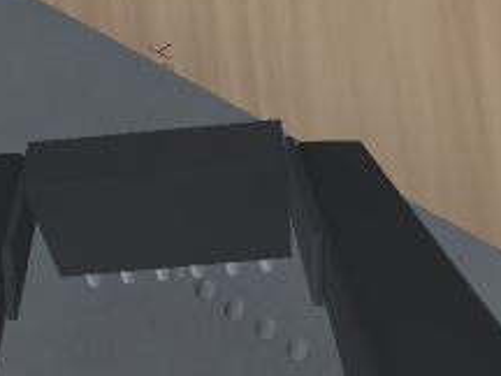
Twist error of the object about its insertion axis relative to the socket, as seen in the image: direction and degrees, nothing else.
counterclockwise 35°
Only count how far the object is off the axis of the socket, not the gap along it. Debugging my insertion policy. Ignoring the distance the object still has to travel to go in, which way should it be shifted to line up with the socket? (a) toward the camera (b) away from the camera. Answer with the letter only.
a
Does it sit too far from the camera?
Yes.
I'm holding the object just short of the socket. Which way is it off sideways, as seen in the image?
Left.
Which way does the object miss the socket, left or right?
left
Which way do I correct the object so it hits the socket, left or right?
right
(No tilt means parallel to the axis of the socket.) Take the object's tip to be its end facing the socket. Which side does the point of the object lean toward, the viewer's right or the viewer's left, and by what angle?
The viewer's right, 5°
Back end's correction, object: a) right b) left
a
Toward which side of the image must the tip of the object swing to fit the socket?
Left
